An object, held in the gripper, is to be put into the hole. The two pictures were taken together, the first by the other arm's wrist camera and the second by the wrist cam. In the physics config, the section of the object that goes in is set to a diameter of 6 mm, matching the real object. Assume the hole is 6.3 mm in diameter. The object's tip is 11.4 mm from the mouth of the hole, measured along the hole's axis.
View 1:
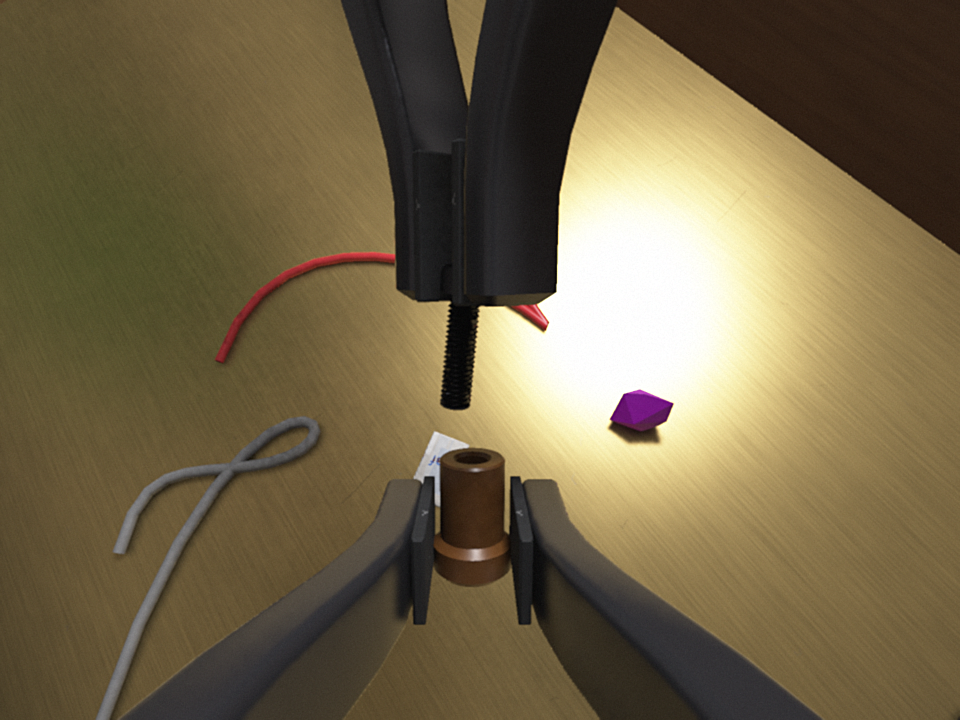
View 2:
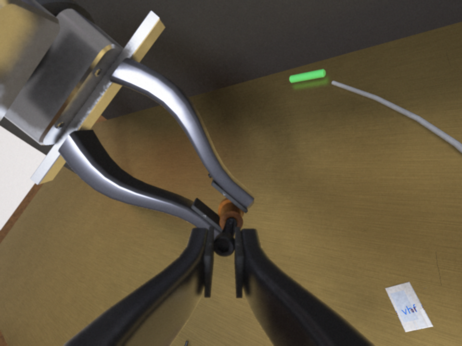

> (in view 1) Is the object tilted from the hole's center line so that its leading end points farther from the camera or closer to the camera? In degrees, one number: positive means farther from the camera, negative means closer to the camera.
6
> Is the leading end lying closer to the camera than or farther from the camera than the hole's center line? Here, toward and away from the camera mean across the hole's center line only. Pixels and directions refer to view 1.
closer
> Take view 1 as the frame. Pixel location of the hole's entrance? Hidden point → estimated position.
(472, 457)
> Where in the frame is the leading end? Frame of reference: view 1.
(455, 405)
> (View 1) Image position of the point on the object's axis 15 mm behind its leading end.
(462, 328)
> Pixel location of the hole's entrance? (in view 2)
(231, 222)
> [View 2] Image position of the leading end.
(231, 223)
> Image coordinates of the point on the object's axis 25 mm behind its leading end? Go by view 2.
(223, 246)
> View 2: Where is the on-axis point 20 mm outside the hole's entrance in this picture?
(232, 238)
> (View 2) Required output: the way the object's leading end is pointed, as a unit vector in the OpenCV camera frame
[0.14, -0.21, 0.97]
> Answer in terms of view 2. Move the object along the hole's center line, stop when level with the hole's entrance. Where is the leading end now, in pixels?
(231, 215)
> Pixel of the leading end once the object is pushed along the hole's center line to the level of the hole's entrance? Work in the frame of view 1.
(455, 462)
